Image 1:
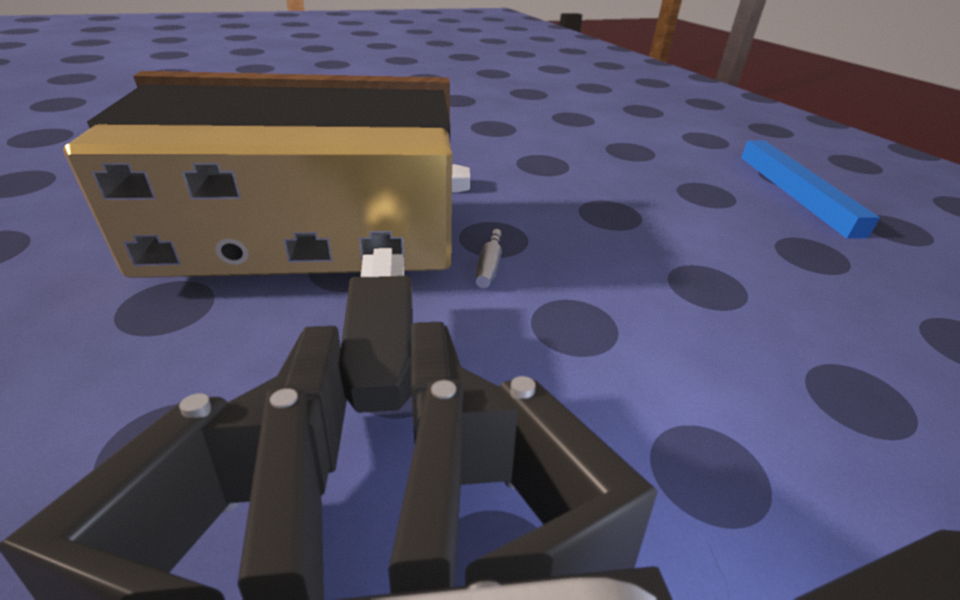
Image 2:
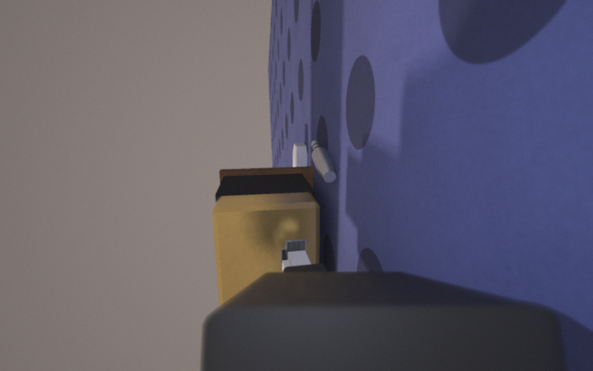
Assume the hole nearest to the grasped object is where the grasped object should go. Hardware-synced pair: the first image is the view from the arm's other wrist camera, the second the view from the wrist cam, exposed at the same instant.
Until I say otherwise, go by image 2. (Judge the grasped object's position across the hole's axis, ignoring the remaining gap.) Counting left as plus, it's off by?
0.9 mm

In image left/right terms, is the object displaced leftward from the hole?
Yes

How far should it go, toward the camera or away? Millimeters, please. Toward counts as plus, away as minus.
-1.3 mm

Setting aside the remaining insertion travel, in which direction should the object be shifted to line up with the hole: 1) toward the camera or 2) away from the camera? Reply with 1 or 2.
2

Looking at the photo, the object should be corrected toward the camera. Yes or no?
No
